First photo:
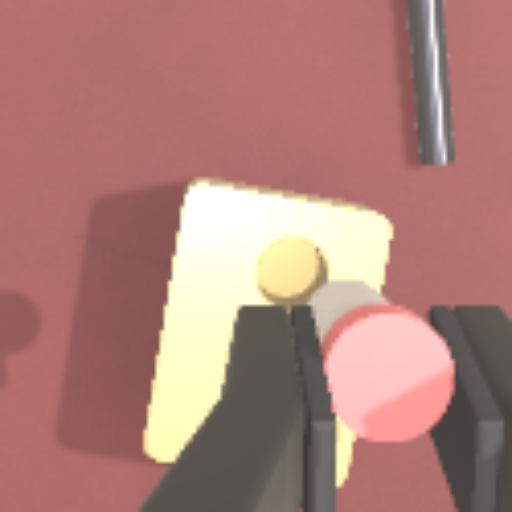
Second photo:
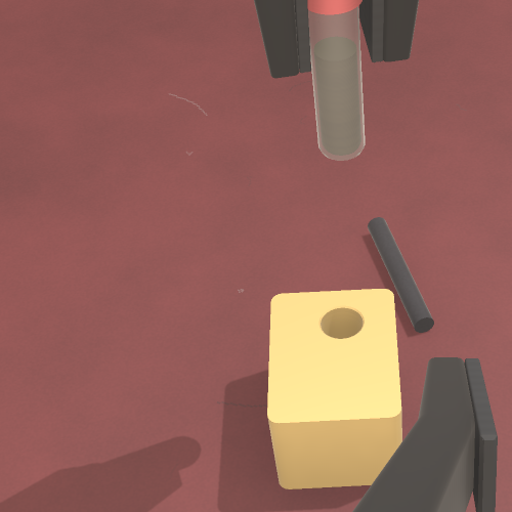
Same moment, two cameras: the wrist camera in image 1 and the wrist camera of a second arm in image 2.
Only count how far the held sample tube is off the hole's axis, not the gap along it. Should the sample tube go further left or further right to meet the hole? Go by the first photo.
left
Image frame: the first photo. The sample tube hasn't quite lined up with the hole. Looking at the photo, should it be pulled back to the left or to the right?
It should be pulled back to the left.
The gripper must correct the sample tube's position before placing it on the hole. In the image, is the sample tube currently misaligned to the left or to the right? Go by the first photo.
To the right
